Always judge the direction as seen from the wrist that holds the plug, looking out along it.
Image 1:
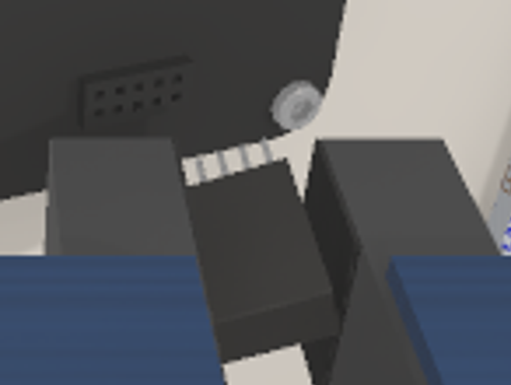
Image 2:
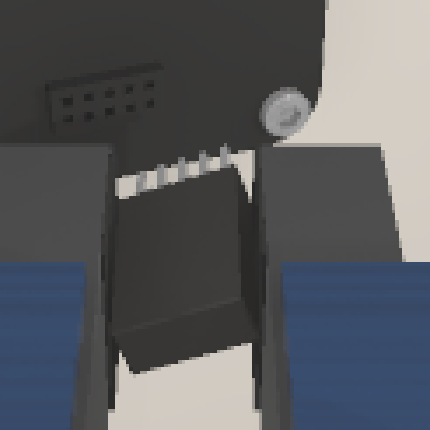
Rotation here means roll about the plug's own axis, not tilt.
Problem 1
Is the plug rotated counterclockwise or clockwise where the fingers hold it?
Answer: counterclockwise
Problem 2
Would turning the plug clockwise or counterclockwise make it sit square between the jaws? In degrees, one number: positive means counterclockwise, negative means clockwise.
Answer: -20
